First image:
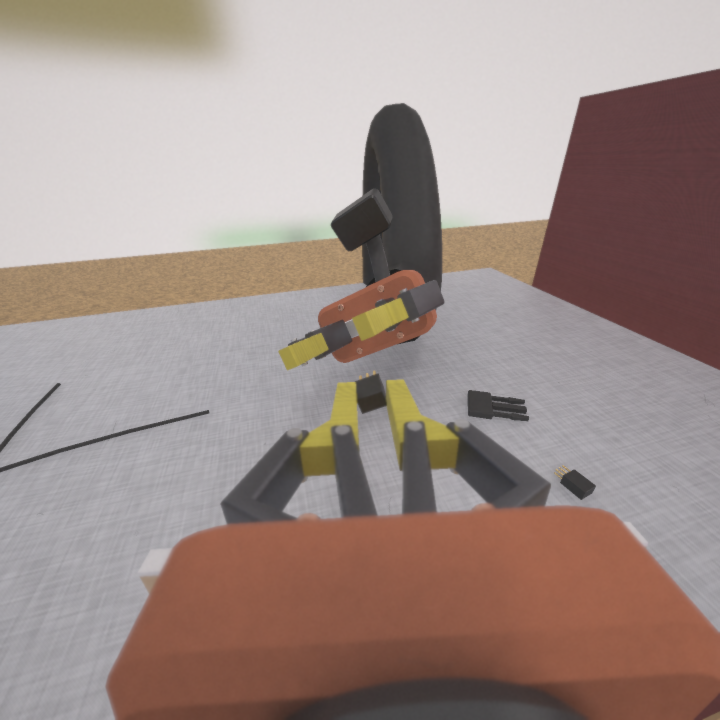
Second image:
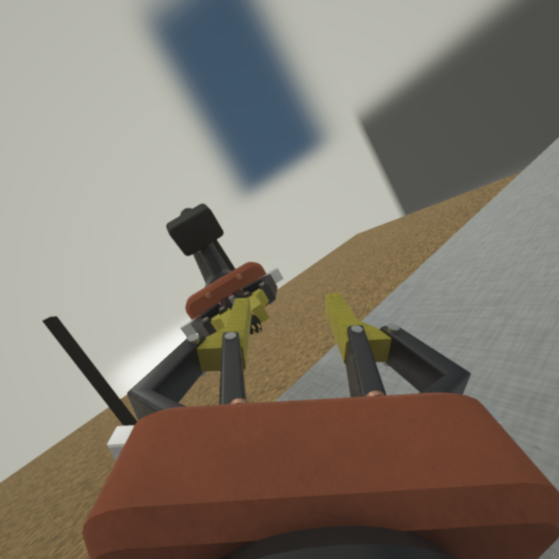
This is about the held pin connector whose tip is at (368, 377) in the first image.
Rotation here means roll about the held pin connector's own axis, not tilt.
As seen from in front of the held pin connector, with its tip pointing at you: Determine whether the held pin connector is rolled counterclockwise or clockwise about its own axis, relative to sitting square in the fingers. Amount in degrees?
Clockwise, 18.4 degrees

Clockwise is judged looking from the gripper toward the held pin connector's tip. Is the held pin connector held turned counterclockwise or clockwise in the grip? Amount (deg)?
Counterclockwise, 18.4 degrees

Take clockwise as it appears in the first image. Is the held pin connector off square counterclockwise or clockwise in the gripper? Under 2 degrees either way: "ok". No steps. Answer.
Counterclockwise
